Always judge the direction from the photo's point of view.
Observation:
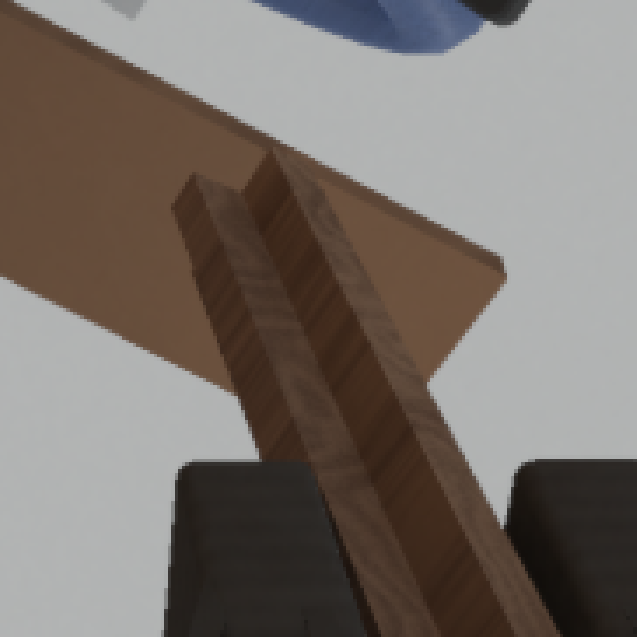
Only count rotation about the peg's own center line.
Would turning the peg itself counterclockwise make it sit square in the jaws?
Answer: yes

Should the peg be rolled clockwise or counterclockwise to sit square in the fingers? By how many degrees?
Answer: 26 degrees counterclockwise
